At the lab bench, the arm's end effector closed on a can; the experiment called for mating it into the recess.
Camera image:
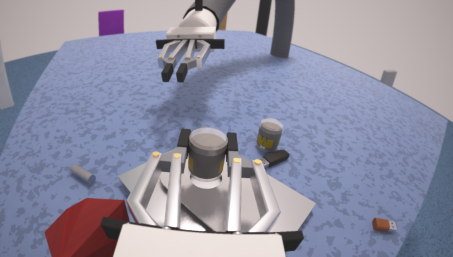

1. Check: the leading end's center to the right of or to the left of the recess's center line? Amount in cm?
Left, 0.12 cm
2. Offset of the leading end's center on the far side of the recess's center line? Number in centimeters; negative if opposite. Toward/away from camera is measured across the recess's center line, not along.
-1.27
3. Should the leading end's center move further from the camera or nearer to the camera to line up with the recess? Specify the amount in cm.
Further, 1.27 cm
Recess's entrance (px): [206, 176]
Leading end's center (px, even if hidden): [205, 171]
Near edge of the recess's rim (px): [205, 188]
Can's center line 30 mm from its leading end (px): [208, 143]
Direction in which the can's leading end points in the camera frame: [-0.13, 0.85, 0.50]
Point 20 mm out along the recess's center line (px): [207, 161]
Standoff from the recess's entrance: 1.95 cm
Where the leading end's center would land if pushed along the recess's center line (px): [204, 186]
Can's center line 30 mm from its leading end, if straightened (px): [207, 143]
